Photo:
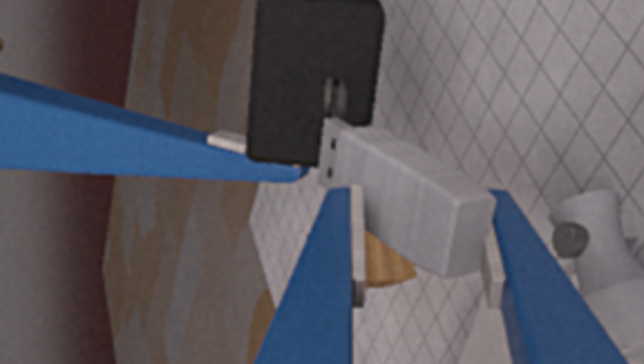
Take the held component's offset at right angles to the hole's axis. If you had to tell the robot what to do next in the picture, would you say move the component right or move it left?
I'd say move it right.
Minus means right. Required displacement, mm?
-1.4 mm
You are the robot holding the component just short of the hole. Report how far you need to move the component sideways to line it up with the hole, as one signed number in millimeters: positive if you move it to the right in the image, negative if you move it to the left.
+1.4 mm
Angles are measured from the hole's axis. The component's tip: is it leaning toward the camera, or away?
toward
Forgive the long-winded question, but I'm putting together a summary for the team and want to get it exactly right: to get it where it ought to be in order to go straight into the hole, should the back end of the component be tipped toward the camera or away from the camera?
Toward
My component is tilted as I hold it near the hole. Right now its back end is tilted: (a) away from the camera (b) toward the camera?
a
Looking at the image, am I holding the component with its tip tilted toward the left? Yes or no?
Yes
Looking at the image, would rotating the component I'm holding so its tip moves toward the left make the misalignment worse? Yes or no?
Yes
